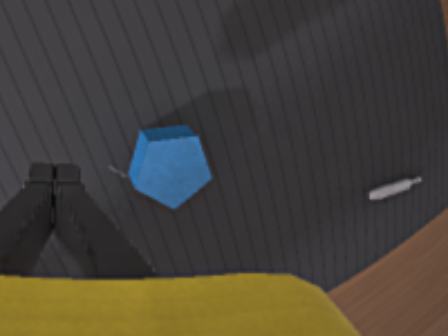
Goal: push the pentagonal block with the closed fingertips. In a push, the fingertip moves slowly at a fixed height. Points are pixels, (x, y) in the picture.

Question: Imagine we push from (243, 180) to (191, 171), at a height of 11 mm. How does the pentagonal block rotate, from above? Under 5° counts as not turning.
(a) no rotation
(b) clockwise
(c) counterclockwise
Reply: a
